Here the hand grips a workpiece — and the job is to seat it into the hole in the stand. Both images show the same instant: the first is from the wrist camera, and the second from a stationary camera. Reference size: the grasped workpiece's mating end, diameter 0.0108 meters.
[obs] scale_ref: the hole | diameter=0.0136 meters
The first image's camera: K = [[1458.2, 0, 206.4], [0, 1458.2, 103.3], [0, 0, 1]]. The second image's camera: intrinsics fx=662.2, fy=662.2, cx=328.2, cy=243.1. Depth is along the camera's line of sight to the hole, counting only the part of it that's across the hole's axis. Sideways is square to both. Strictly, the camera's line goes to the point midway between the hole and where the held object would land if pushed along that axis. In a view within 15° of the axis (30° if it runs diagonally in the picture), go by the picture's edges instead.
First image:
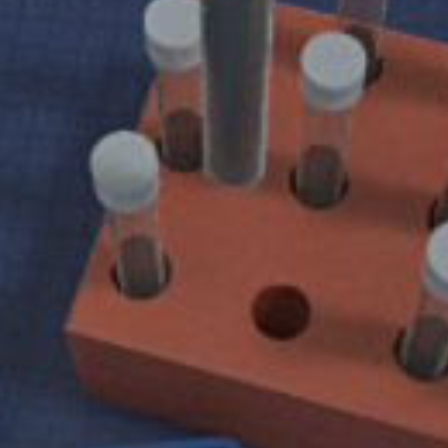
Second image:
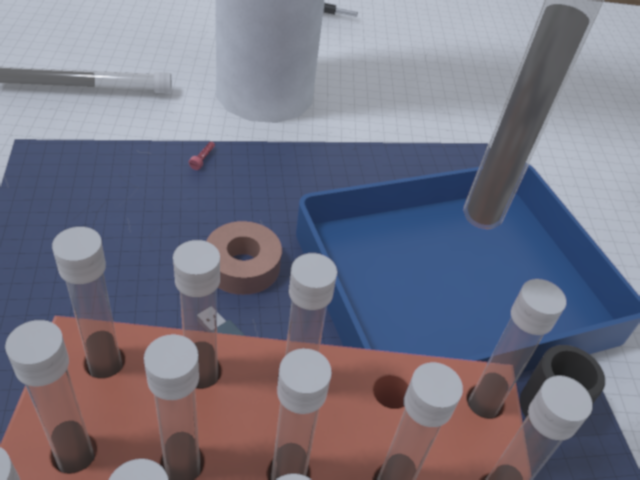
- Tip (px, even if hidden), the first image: (234, 167)
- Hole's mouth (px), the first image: (281, 311)
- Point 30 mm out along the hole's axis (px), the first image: (285, 262)
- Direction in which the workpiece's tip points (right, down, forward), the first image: [0.01, 0.50, 0.87]
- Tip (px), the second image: (482, 215)
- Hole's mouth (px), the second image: (392, 391)
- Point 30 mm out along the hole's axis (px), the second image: (409, 341)
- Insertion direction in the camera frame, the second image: [-0.11, 0.68, 0.72]
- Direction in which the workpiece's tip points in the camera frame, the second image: [-0.12, 0.66, 0.75]
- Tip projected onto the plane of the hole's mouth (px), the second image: (418, 380)
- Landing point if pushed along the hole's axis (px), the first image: (234, 322)
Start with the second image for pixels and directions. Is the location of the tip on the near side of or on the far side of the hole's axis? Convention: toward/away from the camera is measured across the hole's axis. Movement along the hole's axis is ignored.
Far side
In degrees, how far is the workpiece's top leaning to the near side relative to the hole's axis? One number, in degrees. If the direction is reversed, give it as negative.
2
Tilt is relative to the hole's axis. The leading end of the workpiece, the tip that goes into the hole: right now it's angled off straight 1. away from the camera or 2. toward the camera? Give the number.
1
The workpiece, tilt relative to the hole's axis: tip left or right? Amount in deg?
Left, 1°
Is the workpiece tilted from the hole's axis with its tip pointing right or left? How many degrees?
Left, 1°
